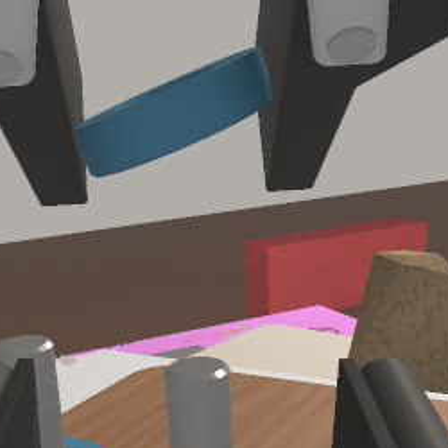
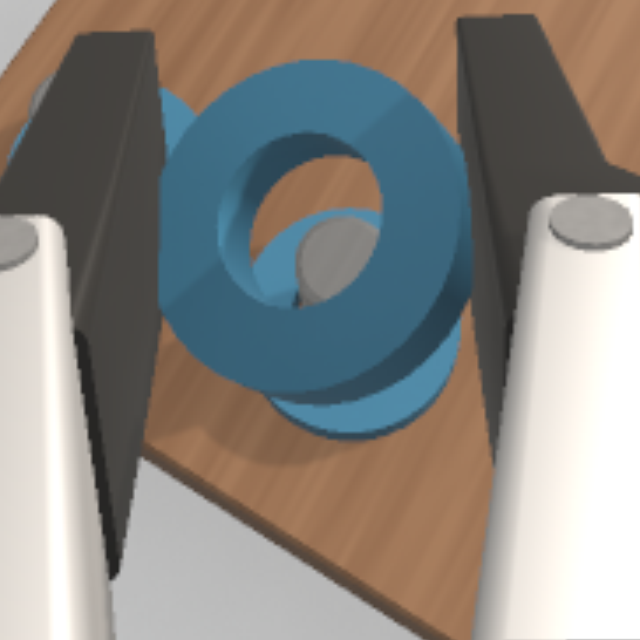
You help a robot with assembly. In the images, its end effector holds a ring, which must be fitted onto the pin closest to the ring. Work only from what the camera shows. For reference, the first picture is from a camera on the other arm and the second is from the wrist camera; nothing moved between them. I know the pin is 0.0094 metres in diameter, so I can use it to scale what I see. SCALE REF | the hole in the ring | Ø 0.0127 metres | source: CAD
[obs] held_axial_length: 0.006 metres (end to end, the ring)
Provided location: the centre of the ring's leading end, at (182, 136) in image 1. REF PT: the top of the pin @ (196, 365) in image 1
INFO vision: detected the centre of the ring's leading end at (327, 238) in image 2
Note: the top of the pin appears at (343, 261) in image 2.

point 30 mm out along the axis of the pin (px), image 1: (184, 144)
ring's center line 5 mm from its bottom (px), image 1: (166, 95)
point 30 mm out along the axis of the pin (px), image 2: (331, 156)
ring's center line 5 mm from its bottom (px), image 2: (302, 221)
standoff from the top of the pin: 31.6 mm
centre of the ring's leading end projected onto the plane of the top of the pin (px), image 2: (341, 335)
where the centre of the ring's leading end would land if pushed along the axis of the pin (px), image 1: (196, 382)

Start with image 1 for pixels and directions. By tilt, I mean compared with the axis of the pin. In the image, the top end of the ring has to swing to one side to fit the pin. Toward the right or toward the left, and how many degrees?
Toward the right, 19°

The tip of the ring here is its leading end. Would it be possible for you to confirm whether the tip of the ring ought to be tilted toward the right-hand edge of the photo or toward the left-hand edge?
It ought to be tilted toward the left-hand edge.

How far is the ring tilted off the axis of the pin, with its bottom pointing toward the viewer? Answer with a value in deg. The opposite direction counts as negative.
-1

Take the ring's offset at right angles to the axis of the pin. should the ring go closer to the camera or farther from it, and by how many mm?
farther from the camera, 7.0 mm

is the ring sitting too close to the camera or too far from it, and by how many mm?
too close to the camera, 7.0 mm

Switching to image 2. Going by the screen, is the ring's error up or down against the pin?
The error is down on the screen.

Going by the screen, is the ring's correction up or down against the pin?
The correction is up on the screen.
